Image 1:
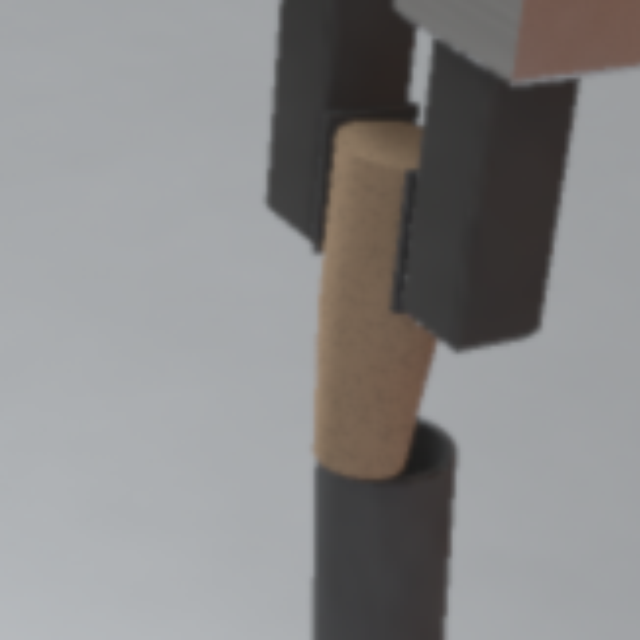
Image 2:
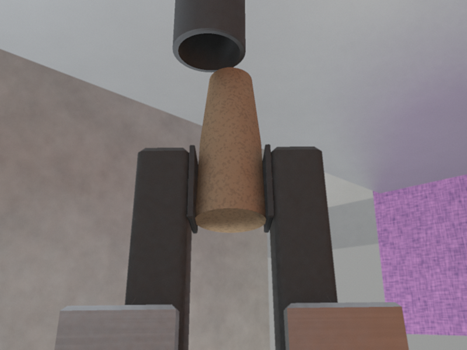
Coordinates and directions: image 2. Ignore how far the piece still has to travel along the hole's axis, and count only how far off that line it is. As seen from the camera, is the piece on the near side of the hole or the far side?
far

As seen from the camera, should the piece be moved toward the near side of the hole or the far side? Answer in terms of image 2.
near

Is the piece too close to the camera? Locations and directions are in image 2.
No.

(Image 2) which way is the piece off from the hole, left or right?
right

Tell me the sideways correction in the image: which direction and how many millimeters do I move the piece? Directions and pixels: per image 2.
Left, 6.3 mm

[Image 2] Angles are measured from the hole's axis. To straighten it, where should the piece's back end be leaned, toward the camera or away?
It should be leaned away from the camera.
